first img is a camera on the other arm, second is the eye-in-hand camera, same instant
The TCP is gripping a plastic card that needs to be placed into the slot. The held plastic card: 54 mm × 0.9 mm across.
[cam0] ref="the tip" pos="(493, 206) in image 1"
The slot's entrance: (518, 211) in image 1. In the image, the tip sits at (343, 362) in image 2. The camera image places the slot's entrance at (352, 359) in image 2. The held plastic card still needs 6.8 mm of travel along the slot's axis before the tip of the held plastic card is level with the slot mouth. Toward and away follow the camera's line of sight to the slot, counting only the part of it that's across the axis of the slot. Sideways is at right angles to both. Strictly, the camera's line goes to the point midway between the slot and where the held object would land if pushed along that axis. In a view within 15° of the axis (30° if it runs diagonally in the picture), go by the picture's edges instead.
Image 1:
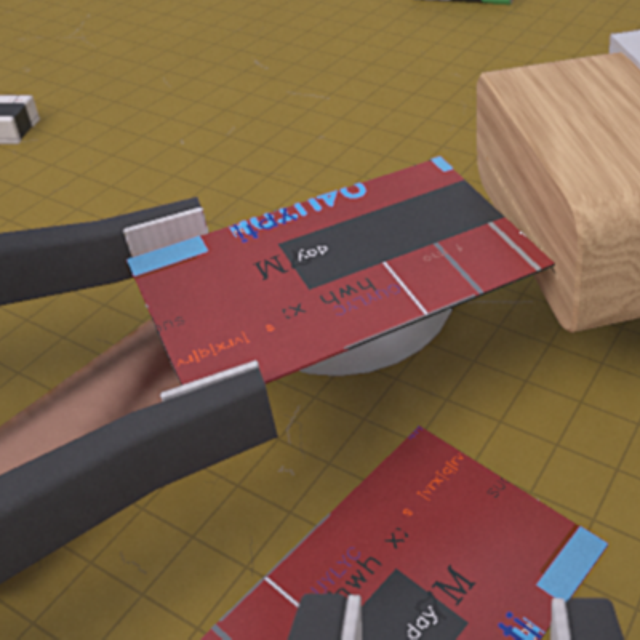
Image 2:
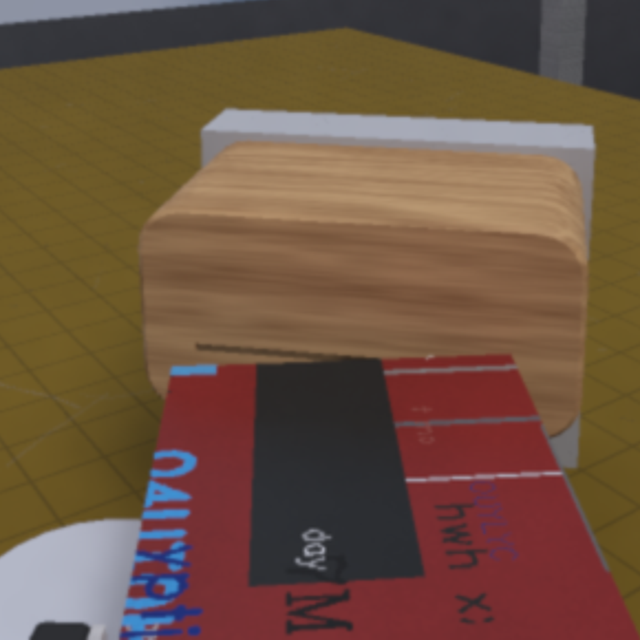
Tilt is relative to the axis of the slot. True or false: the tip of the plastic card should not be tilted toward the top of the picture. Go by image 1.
True
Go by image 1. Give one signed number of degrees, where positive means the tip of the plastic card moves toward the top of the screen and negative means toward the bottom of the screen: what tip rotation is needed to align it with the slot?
-8.6
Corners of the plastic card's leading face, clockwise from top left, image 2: (181, 365), (502, 353), (502, 358), (181, 371)
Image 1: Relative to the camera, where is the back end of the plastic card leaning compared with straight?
Toward the camera
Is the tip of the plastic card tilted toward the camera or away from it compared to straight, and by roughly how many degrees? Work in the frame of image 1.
Away from the camera, 11.5°
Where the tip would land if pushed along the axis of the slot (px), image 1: (518, 201)
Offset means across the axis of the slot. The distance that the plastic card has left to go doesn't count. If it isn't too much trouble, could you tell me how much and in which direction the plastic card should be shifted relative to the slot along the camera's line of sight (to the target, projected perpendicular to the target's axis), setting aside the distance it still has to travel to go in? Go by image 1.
1.7 mm away from the camera
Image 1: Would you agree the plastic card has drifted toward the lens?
Yes
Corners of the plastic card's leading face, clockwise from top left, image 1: (443, 158), (552, 259), (552, 262), (443, 161)
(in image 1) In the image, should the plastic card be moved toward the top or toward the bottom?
Bottom
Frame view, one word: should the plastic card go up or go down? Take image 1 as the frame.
down
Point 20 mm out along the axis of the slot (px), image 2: (328, 421)
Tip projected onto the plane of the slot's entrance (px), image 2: (351, 343)
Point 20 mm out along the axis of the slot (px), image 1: (443, 225)
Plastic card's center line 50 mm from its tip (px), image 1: (311, 272)
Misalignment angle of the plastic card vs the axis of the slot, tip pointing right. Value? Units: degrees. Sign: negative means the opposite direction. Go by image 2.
-13.5
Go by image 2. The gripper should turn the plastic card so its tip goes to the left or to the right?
So the tip goes to the right.
